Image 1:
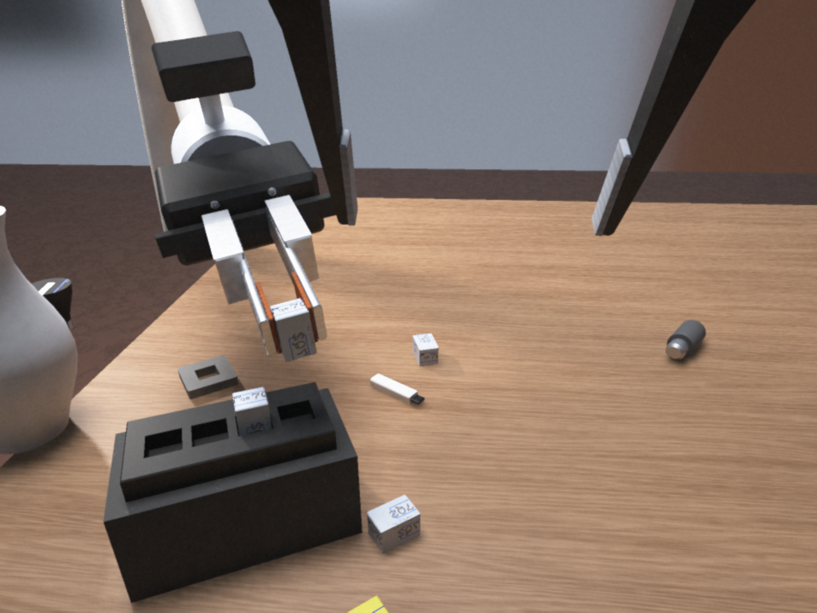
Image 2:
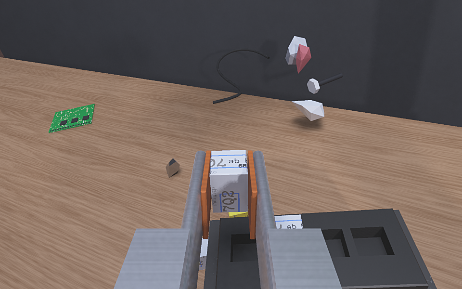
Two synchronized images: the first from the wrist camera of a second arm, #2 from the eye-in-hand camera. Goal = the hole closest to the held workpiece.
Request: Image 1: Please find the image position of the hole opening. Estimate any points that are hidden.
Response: (295, 412)
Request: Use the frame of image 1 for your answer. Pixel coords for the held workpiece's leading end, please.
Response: (298, 350)
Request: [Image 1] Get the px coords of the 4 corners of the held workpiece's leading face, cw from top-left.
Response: (280, 348), (308, 340), (316, 353), (286, 362)
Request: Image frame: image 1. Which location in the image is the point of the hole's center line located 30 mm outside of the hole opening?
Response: (290, 362)
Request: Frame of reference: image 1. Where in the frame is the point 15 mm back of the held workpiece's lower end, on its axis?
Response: (292, 324)
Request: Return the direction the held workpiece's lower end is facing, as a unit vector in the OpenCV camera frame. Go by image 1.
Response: [0.09, 0.88, 0.46]
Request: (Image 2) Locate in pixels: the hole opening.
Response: (246, 246)
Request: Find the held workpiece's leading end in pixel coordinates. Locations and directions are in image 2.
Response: (230, 200)
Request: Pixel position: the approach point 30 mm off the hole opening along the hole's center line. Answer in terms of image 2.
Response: (241, 208)
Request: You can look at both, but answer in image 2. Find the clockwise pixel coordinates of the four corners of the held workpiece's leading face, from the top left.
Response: (215, 189), (245, 188), (246, 211), (214, 212)
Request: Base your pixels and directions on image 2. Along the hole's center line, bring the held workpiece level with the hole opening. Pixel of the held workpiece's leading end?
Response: (238, 246)
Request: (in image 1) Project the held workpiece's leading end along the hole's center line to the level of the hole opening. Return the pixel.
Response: (304, 410)
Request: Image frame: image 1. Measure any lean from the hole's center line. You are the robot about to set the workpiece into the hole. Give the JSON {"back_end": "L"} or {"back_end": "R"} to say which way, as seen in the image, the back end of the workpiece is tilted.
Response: {"back_end": "L"}
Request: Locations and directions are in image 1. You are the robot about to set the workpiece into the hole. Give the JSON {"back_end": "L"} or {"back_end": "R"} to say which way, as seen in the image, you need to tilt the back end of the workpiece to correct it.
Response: {"back_end": "R"}
